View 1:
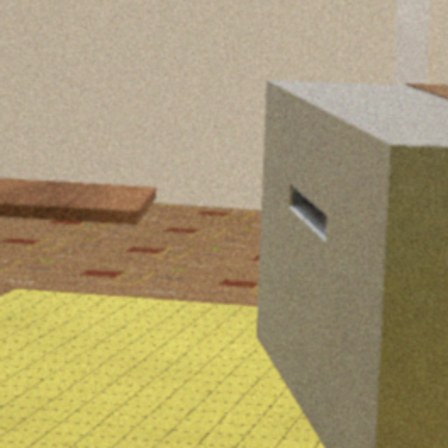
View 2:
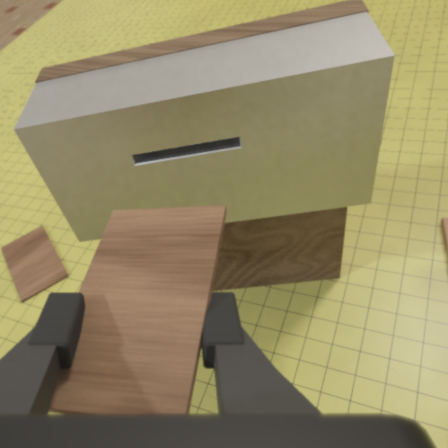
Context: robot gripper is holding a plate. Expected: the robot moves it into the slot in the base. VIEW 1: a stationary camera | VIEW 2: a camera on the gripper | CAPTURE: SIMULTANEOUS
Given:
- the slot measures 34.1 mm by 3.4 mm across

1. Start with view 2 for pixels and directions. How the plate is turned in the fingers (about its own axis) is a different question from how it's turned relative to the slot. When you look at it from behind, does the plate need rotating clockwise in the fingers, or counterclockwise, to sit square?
clockwise
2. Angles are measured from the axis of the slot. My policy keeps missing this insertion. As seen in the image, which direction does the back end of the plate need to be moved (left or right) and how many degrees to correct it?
Right, 10 degrees
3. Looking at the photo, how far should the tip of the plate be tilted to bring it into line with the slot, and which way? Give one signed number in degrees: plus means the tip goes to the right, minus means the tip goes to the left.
-10°
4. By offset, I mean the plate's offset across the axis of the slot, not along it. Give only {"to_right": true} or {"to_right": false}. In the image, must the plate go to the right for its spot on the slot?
{"to_right": true}
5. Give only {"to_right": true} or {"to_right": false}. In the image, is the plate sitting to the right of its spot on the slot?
{"to_right": false}
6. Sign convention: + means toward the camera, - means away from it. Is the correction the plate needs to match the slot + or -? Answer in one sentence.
The correction is +.
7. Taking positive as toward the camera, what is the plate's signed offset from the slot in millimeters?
-1.1 mm
